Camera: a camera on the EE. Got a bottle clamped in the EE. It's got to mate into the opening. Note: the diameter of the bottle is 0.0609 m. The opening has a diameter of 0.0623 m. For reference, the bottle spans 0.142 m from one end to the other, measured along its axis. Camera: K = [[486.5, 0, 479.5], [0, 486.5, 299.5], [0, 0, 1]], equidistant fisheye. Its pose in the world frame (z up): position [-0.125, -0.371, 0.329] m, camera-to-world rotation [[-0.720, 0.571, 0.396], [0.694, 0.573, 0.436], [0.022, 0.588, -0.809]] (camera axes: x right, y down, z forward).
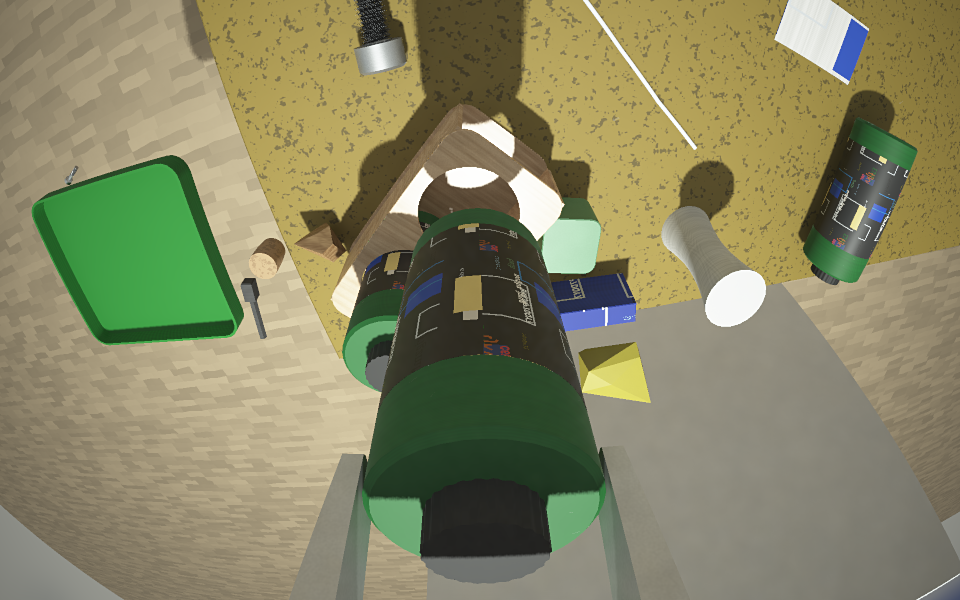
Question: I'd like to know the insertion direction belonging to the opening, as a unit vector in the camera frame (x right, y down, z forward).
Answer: [-0.02, -0.59, 0.81]

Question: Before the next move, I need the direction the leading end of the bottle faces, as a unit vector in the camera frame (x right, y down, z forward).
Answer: [-0.02, -0.52, 0.86]

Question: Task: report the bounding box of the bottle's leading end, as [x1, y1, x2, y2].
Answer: [415, 211, 538, 320]

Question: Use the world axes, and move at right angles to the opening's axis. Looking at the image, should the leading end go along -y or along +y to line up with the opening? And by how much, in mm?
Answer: 4 mm +y

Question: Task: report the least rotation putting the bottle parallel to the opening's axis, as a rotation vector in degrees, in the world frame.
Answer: [-4, 3, 0]

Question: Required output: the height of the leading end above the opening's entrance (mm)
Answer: 76

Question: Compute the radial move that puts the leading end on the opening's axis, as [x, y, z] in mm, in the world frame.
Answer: [9.7, 4.4, 0.0]

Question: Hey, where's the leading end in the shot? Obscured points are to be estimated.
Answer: (477, 268)

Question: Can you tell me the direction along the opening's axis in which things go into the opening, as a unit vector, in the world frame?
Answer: [0.00, 0.00, -1.00]

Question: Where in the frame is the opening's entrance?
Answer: (468, 215)

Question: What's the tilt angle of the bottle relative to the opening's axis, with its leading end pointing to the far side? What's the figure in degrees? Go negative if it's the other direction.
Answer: 5

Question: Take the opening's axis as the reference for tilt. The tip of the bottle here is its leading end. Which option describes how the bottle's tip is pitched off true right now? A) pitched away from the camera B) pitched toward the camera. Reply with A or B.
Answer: A

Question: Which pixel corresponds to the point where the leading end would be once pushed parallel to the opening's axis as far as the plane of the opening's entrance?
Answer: (475, 200)

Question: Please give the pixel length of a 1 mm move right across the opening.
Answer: 1.7

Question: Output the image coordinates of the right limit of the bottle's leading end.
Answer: (538, 268)

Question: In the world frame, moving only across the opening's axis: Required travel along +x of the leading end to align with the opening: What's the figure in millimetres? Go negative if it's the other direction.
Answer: 10

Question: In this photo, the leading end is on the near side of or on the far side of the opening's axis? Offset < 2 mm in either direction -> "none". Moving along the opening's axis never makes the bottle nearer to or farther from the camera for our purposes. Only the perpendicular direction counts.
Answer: Near side

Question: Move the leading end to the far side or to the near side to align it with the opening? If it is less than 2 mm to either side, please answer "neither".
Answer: Far side

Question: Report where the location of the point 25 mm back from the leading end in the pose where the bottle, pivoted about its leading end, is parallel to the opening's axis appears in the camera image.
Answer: (478, 301)
